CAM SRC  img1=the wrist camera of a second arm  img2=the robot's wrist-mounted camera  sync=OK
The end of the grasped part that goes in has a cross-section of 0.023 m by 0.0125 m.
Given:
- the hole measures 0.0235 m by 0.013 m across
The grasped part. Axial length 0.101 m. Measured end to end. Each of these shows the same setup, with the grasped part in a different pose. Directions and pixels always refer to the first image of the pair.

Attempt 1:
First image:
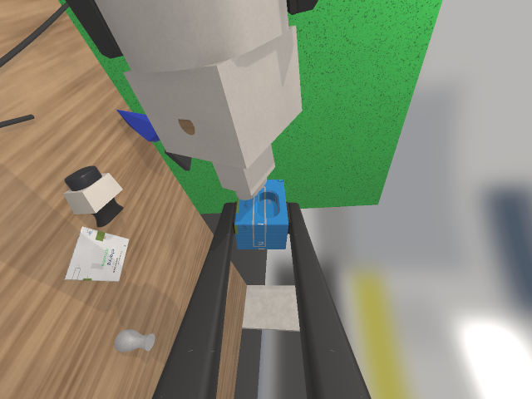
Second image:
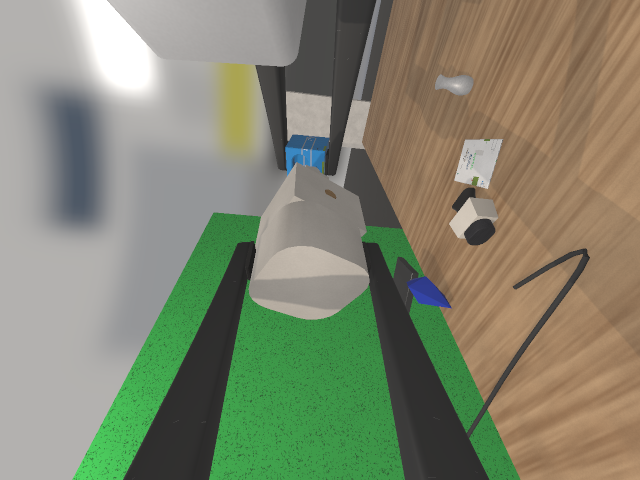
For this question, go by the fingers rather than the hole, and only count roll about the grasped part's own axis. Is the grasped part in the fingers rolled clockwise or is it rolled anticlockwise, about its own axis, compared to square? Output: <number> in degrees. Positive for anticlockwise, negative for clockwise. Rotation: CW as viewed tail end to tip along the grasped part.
-31.4
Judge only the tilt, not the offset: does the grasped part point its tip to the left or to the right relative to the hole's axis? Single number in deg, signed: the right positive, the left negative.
10.9
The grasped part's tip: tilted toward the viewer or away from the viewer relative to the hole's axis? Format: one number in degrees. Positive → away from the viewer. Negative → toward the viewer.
0.1

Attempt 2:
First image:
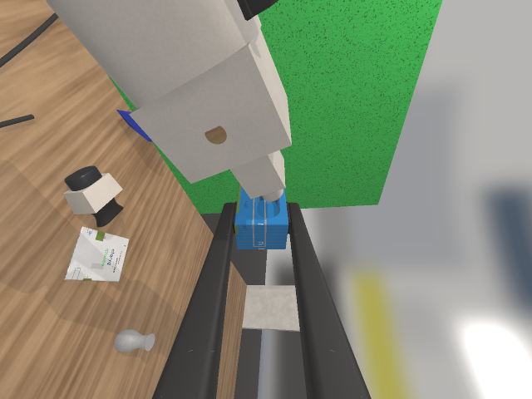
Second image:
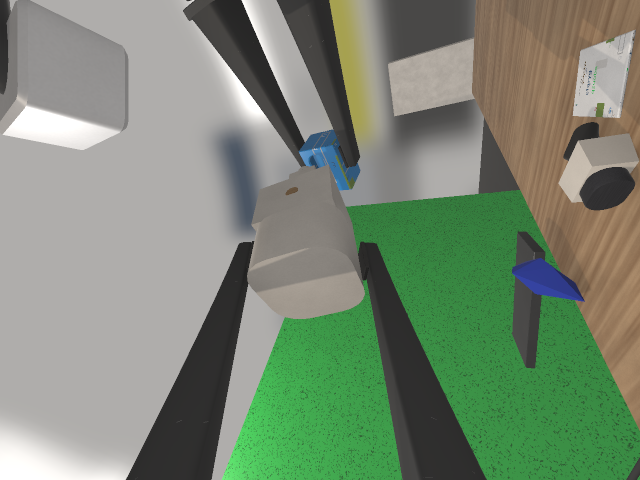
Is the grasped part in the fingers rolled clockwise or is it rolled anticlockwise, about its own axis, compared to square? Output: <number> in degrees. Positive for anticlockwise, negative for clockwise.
22.7
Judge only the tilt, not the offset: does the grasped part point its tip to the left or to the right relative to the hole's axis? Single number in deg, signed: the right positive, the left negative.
25.7
